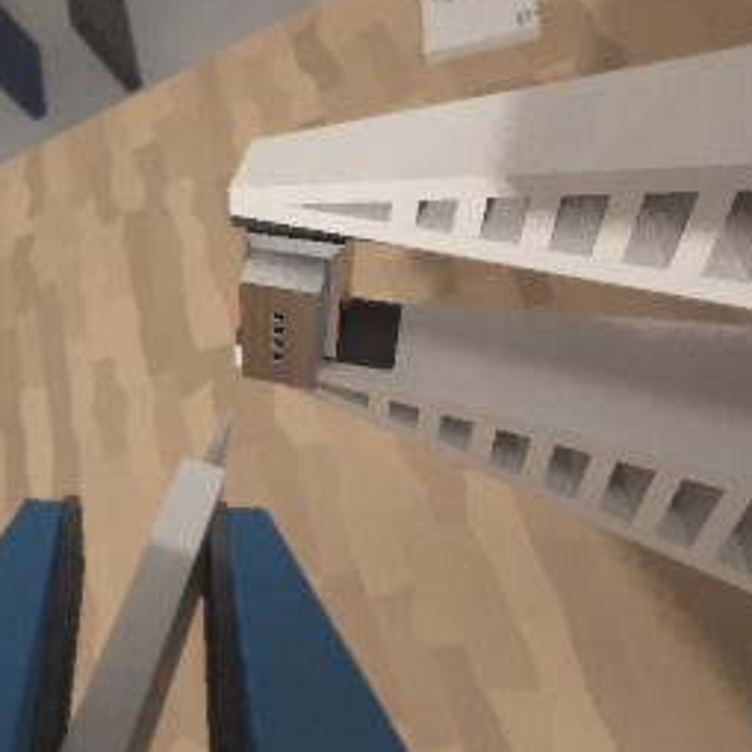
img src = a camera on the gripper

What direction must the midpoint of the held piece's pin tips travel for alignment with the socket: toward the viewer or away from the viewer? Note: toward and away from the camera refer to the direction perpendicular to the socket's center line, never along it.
away
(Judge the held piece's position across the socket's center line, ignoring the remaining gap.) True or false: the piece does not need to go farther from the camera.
False
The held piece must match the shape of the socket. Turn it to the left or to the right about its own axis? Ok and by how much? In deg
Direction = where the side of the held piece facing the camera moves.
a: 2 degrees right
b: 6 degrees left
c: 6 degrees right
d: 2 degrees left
b
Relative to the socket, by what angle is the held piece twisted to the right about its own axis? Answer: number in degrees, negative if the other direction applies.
6
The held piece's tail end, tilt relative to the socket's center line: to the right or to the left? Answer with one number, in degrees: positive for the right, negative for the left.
0
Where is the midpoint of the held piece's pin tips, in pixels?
[225, 439]
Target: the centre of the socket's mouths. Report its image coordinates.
[277, 338]
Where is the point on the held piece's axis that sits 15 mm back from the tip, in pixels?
[168, 591]
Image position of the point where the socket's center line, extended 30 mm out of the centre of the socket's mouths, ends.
[213, 520]
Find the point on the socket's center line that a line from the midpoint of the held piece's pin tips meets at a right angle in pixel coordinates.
[203, 547]
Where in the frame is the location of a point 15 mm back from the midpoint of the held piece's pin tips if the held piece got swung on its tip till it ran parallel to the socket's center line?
[168, 591]
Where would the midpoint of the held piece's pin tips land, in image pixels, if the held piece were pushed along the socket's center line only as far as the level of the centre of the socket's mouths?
[303, 229]
